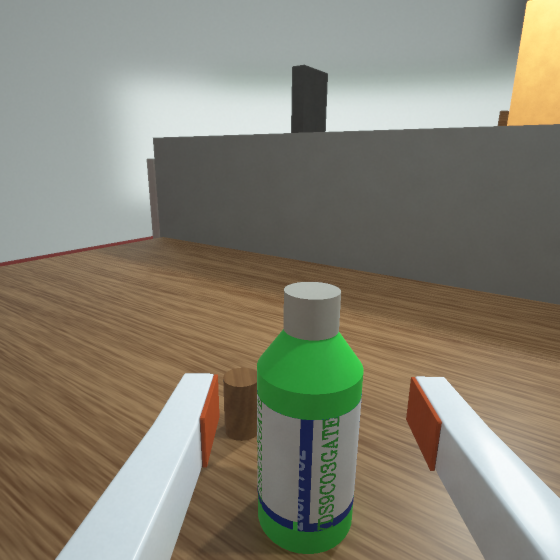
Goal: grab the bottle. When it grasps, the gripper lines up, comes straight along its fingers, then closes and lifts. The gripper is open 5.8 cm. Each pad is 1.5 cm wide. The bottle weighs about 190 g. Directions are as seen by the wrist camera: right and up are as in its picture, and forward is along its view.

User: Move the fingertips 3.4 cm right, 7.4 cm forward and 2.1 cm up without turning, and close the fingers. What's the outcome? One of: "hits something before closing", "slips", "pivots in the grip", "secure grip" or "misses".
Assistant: hits something before closing

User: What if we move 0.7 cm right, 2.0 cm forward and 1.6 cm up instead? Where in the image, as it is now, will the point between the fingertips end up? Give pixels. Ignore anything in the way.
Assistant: (327, 336)

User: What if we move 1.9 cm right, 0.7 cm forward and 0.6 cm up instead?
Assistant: (369, 373)

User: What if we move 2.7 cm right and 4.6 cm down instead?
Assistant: (402, 548)

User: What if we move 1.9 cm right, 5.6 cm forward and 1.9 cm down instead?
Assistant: (344, 402)

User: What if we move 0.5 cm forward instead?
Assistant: (312, 392)

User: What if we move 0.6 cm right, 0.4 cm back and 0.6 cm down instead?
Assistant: (334, 421)

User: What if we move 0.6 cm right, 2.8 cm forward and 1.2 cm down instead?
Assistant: (324, 407)

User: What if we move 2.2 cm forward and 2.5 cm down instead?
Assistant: (308, 447)
